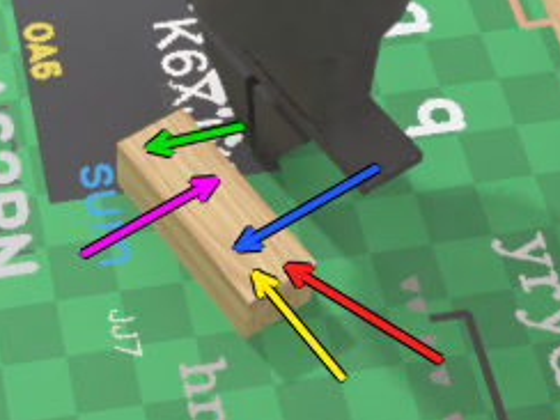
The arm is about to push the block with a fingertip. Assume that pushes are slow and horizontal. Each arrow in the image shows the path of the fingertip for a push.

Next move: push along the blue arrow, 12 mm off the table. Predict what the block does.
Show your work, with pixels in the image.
The push goes from (376, 168) to (238, 247).
In the image, it goes mostly left.
The center of mass is at (212, 221).
The push's line passes below the center of mass.
Pushing left, below the center of mass, turns it clockwise.
Answer: It slides, and turns clockwise by about 15° (seen from above).
